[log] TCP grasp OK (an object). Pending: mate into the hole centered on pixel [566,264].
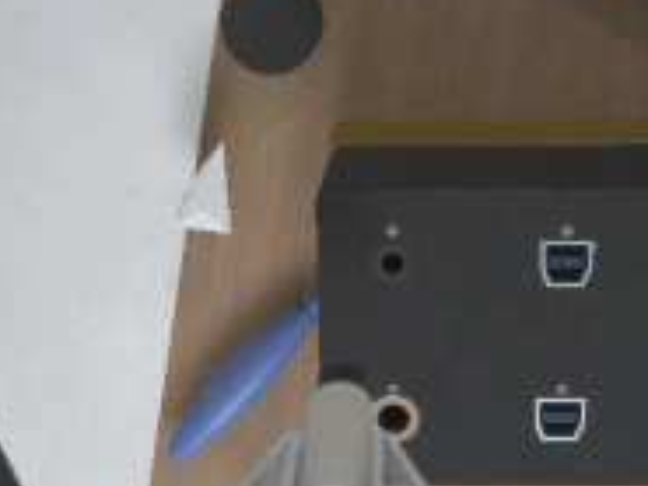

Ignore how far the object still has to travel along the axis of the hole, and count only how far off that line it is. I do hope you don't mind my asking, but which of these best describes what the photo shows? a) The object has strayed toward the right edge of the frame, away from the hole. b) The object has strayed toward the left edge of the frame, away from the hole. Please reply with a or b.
b

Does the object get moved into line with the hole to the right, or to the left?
right

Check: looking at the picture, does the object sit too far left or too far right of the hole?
Too far left

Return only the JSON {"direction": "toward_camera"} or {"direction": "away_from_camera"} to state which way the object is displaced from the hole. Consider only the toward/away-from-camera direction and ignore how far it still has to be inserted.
{"direction": "away_from_camera"}

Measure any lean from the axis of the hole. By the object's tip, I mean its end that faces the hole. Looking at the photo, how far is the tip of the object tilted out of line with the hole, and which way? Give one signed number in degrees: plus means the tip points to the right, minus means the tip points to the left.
-1.6°
